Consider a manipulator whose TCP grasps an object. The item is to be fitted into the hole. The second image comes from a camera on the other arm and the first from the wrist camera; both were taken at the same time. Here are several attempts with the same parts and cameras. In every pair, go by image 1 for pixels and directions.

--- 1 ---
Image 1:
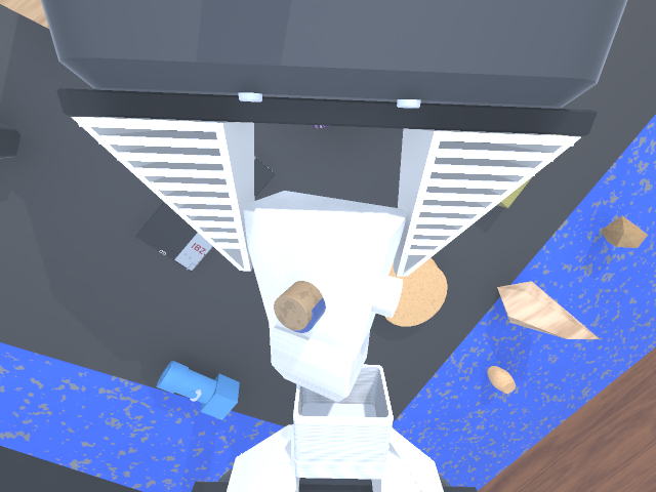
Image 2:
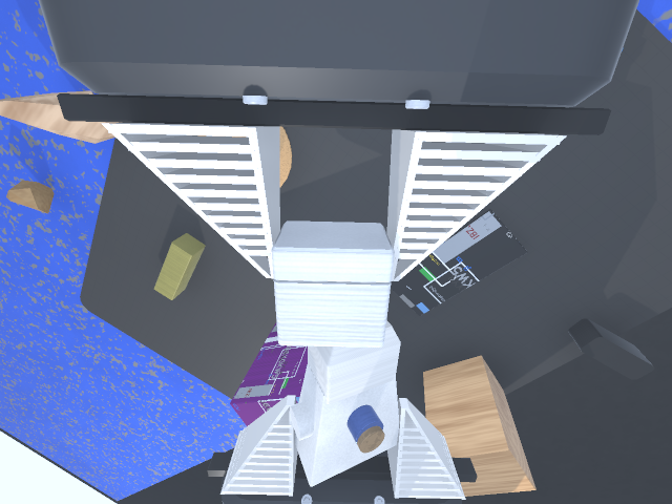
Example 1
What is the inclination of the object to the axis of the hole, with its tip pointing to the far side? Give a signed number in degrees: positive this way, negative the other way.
0
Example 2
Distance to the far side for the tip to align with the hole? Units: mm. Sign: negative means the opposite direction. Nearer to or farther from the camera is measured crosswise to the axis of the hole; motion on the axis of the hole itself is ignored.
-4
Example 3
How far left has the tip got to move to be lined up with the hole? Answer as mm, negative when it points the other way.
-9

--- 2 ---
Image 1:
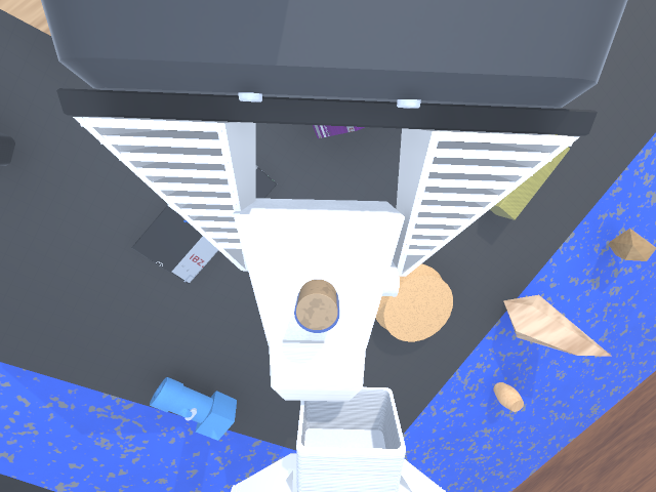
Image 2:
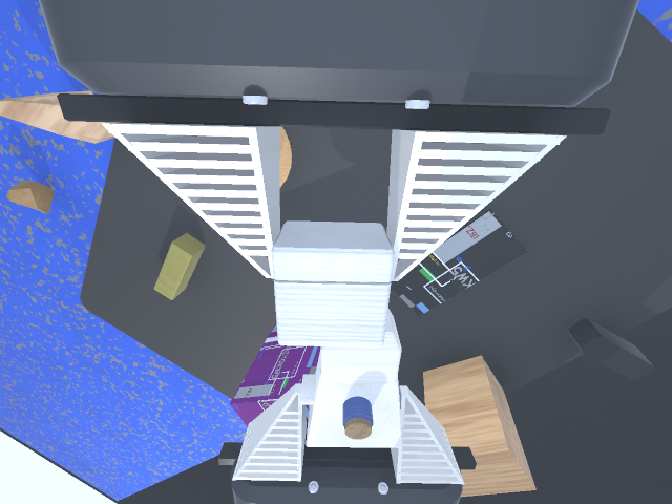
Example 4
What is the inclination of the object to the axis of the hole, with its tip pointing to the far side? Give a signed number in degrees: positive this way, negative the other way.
-4
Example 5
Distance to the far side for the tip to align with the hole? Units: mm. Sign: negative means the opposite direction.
-9
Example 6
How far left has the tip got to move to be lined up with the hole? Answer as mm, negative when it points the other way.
-12
